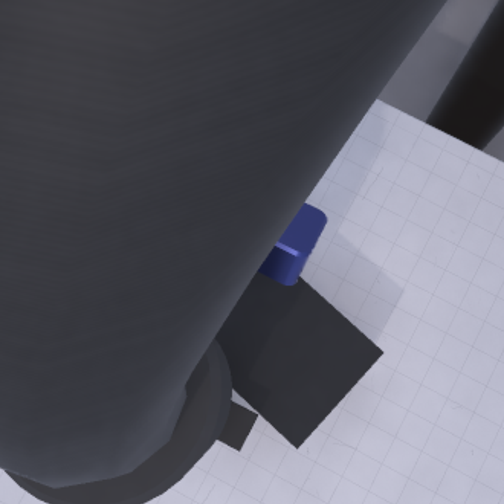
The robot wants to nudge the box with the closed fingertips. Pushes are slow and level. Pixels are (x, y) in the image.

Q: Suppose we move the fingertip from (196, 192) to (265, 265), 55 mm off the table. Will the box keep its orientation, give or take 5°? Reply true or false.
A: false
